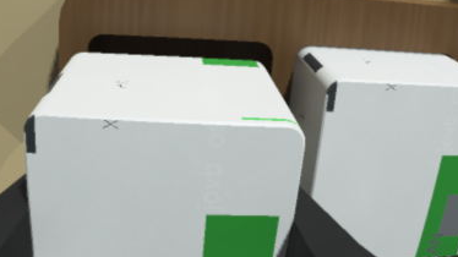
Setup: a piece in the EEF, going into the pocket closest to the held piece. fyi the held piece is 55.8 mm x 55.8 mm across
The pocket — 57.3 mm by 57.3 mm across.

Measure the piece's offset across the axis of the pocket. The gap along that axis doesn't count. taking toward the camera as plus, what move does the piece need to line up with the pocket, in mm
+1.4 mm

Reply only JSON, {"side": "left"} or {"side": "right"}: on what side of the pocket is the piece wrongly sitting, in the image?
{"side": "left"}
